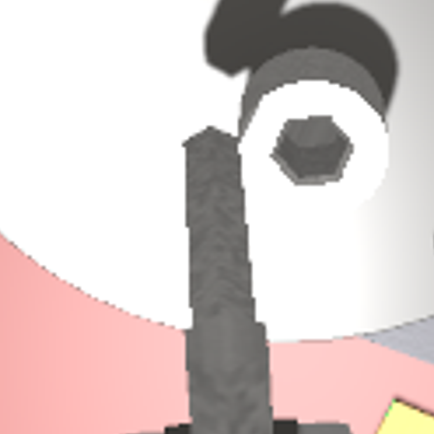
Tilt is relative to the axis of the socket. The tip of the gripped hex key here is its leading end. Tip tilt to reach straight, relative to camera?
5° away from the camera.

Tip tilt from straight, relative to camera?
5° toward the camera.

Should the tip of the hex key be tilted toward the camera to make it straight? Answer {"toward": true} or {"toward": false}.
{"toward": false}

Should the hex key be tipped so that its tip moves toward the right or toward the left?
Its tip should move toward the right.

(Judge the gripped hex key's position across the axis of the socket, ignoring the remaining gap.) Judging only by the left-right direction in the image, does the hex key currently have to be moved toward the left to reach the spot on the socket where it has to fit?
No
